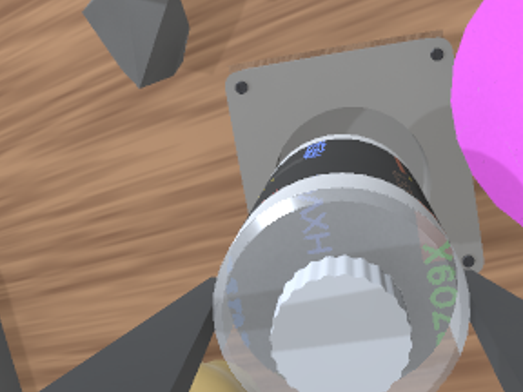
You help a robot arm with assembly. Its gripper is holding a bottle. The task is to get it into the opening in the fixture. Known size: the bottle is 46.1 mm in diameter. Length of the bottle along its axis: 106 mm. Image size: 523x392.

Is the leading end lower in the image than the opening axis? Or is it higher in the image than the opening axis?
lower

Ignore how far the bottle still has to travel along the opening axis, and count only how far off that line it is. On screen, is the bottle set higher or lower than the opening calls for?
lower

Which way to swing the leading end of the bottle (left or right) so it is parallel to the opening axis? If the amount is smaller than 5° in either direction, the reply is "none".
none

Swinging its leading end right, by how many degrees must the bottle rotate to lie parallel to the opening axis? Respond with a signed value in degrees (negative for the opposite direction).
-1

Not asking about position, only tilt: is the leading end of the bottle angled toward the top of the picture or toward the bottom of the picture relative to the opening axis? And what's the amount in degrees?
0°

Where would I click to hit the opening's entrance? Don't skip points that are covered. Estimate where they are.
[352, 185]

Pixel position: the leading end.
[342, 212]

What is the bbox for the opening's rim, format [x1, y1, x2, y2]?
[273, 106, 431, 261]

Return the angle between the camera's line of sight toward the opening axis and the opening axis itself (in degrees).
10

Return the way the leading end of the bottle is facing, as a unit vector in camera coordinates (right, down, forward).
[0.00, -0.12, 0.99]

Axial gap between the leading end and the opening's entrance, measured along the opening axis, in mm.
Unclear from nearly end-on: about 22 to 50 mm. A look from the side would help.

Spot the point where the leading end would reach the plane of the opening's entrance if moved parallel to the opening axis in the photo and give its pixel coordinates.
[341, 190]
